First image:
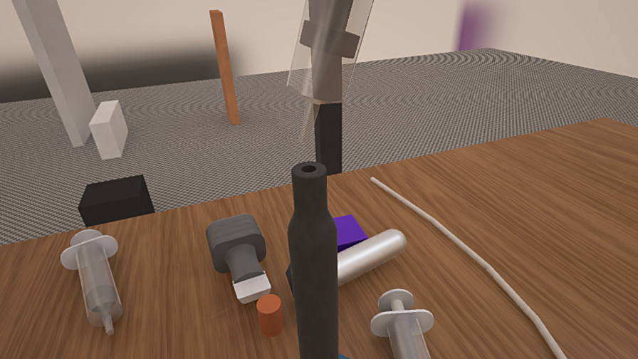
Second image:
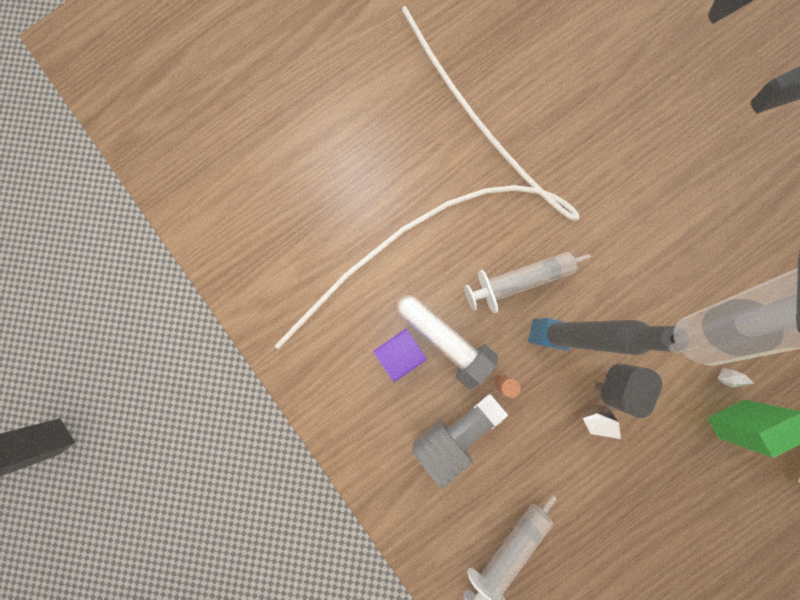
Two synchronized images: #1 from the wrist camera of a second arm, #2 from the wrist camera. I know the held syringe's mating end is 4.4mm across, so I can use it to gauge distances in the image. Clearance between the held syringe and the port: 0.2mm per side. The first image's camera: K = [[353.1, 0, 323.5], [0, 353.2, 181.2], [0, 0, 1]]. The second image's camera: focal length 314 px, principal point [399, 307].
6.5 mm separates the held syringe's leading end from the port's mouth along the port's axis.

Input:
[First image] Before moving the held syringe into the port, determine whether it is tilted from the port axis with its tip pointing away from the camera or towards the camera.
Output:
Towards

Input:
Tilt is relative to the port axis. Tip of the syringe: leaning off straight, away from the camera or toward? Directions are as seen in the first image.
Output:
Toward

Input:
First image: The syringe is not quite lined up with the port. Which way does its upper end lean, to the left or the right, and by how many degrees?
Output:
To the right, 17°

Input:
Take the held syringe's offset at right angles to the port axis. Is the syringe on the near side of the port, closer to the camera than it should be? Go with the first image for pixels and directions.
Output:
No

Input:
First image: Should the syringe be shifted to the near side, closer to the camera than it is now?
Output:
Yes

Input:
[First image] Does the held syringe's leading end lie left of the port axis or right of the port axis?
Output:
Left
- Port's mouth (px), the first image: [308, 168]
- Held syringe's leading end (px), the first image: [303, 141]
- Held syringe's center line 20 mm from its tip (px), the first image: [319, 79]
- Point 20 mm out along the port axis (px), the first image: [305, 107]
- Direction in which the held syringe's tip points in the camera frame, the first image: [-0.26, 0.87, 0.42]
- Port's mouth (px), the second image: [676, 339]
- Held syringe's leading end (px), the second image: [674, 348]
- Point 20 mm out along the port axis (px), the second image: [724, 341]
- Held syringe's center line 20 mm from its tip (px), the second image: [712, 336]
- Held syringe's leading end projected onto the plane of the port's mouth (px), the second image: [661, 347]
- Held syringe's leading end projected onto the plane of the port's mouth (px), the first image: [304, 159]
